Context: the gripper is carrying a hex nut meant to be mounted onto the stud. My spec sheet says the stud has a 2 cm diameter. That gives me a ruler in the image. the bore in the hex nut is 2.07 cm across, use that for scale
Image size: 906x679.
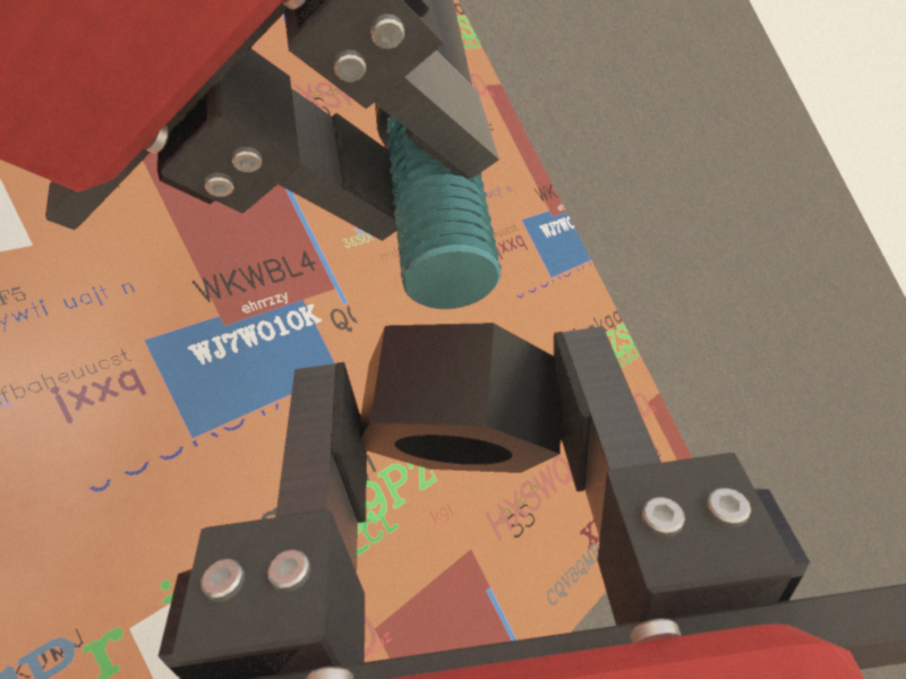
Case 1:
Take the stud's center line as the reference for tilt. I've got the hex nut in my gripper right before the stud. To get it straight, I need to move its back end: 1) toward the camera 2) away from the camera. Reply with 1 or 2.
1
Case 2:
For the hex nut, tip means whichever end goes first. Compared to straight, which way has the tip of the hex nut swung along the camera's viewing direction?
Toward the camera
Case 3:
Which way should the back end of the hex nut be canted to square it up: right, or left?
It should be canted right.
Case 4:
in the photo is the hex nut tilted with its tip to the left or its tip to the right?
right
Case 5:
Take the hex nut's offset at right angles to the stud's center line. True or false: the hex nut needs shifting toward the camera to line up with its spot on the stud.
True
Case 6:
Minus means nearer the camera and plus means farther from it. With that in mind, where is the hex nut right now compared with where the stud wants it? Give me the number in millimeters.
+2.8 mm
